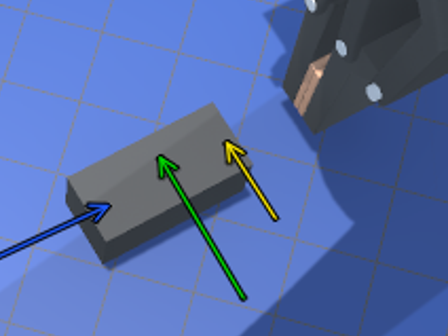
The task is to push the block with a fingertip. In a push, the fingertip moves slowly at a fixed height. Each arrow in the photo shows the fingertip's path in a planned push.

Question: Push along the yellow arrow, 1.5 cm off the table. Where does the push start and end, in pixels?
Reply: From [275, 218] to [227, 143]

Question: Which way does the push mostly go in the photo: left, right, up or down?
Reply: up

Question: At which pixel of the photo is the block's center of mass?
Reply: [157, 184]

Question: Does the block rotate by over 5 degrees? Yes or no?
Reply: Yes
